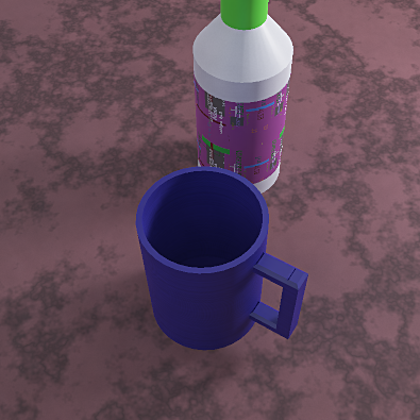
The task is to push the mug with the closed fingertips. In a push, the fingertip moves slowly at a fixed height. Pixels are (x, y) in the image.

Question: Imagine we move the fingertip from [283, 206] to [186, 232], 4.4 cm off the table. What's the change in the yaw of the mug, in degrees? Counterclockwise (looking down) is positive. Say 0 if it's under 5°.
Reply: 30
